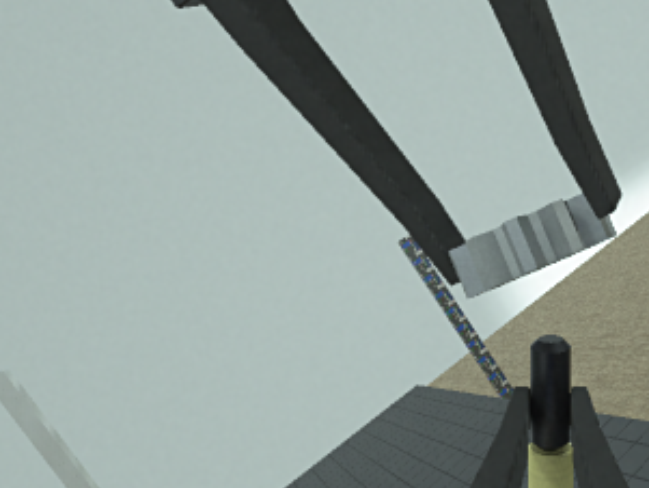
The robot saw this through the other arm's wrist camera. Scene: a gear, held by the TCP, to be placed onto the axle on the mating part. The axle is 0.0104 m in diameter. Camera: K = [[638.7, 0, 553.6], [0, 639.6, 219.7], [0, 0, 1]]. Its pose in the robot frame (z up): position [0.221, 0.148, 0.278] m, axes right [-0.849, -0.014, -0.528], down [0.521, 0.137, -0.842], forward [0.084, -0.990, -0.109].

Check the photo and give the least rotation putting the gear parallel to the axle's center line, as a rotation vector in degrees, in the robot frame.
[-10, -23, -6]
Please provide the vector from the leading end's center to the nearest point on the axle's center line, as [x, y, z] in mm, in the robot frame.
[-1.2, -12.6, -0.8]
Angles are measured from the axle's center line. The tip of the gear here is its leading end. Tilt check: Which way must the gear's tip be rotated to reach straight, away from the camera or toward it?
The tip must be rotated 13° away from the camera.
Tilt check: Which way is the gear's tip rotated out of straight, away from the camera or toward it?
The tip is rotated 13° toward the camera.
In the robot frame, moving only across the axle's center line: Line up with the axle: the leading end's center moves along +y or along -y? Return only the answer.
-y
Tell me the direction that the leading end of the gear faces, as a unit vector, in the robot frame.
[0.14, 0.20, -0.97]
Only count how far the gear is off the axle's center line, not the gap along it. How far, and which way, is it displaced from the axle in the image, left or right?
2 mm left
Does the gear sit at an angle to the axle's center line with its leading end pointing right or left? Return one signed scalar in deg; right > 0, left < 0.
23
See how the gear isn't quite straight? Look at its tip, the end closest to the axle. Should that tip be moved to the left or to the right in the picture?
Left
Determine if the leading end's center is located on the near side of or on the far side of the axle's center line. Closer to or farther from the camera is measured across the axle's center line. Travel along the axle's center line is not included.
near side
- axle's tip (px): x=550, y=338
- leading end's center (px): x=543, y=267
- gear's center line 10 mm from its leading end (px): x=526, y=227
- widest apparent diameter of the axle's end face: 25 px
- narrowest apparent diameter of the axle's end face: 8 px
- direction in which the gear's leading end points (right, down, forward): [0.39, 0.92, -0.08]
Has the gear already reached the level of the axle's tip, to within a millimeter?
no
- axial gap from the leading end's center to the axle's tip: 21 mm
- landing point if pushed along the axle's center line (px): x=543, y=355
